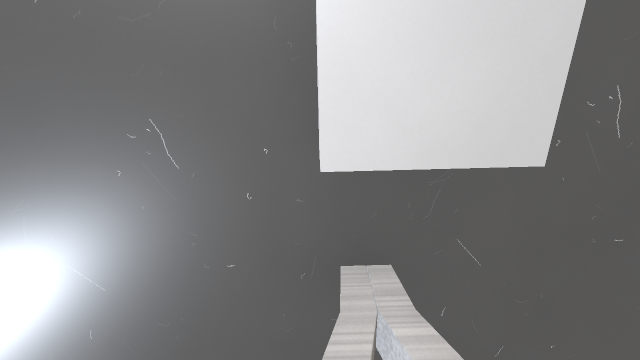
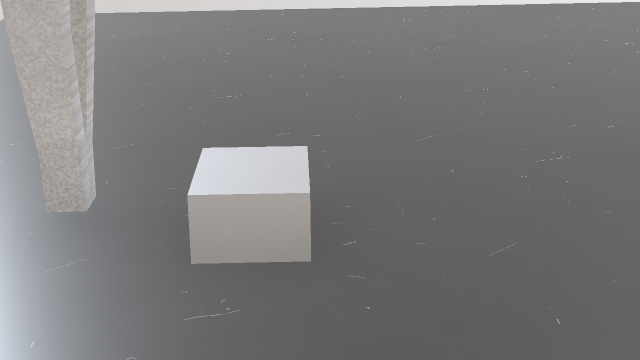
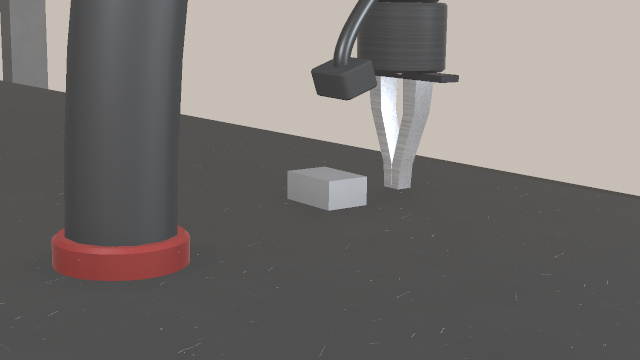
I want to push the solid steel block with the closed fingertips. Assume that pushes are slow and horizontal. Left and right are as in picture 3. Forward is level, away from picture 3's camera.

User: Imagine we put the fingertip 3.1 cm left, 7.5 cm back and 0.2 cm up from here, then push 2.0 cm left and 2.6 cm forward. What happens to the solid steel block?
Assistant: It slides along with almost no turn.
